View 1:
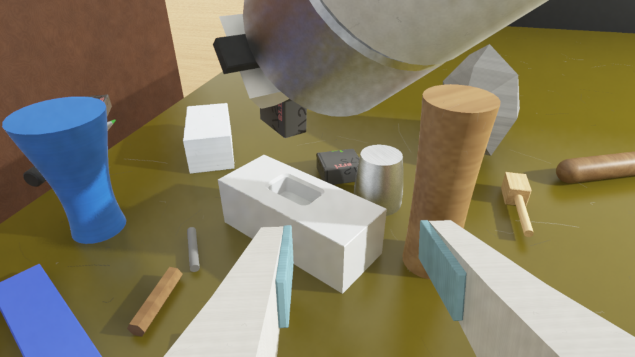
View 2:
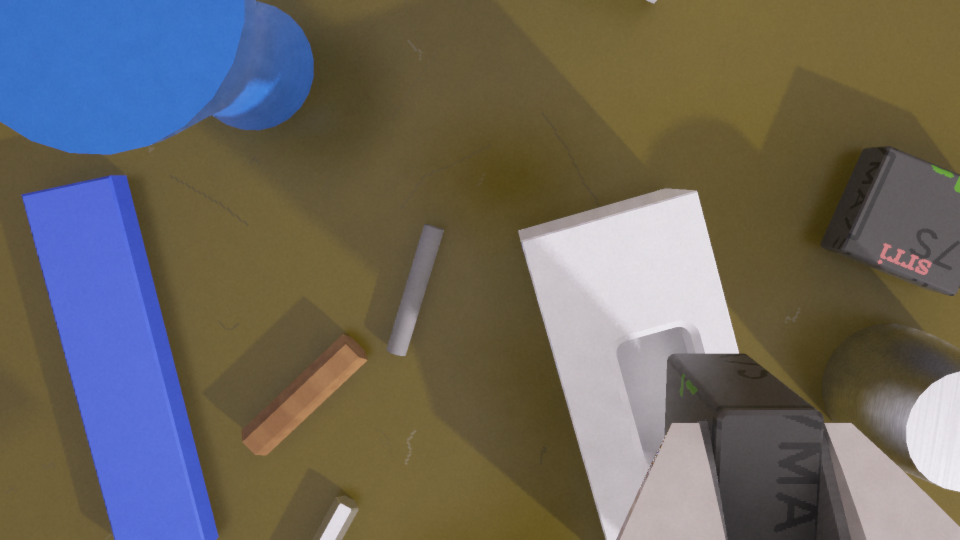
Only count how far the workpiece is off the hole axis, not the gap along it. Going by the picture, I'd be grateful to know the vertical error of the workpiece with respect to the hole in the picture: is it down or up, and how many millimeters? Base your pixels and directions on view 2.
Up, 6.0 mm
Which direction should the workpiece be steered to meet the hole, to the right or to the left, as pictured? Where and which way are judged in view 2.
It should be steered to the right.
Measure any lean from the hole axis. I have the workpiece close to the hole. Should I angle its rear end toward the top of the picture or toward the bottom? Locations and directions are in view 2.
Top
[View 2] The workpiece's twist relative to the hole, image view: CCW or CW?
CW
